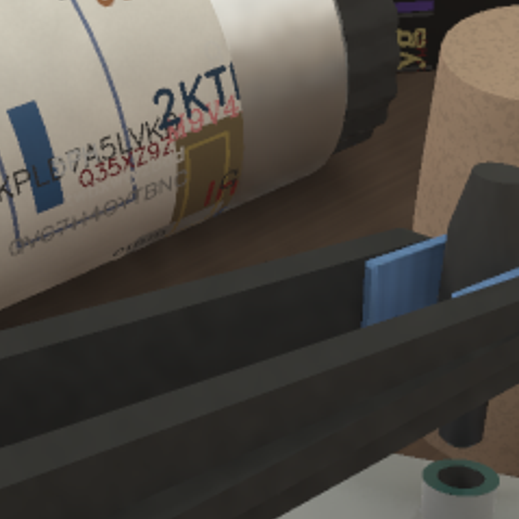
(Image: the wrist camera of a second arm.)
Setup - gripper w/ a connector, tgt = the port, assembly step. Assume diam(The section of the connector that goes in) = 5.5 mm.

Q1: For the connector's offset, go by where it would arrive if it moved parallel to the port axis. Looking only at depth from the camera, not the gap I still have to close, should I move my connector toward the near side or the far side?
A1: Toward the near side.
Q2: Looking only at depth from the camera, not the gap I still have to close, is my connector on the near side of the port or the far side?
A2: It's on the far side.
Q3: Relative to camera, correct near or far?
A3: Near
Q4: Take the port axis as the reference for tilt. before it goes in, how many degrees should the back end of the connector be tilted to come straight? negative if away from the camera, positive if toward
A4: -3°
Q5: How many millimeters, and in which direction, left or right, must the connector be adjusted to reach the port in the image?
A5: 1 mm, right
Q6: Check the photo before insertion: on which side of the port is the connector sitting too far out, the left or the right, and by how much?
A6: The left, 1 mm
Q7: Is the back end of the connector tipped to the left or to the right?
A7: right
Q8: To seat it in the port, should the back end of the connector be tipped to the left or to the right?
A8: left
